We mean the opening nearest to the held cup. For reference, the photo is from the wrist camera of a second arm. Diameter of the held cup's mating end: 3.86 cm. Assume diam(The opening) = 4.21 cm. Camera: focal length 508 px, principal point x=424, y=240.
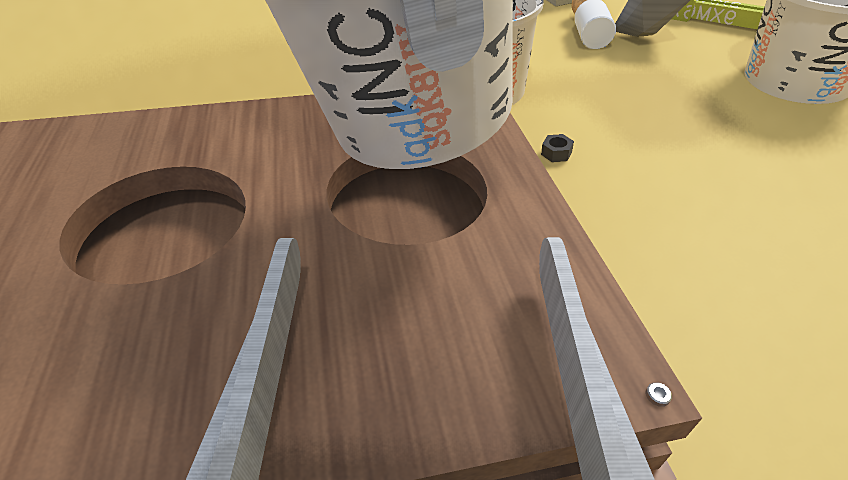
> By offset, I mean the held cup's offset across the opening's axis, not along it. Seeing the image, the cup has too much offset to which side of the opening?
The right
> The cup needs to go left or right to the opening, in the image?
Left
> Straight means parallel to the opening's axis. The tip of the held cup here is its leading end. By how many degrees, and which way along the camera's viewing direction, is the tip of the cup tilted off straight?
2.7° away from the camera
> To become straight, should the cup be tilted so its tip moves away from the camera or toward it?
It should be tilted so its tip moves toward the camera.
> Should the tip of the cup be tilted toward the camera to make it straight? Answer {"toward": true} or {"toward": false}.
{"toward": true}
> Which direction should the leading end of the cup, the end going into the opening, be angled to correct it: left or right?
left
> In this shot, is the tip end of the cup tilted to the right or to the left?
It's tilted to the right.
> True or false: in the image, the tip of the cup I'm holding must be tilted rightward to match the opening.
False
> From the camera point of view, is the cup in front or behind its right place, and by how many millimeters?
In front, 6.8 mm
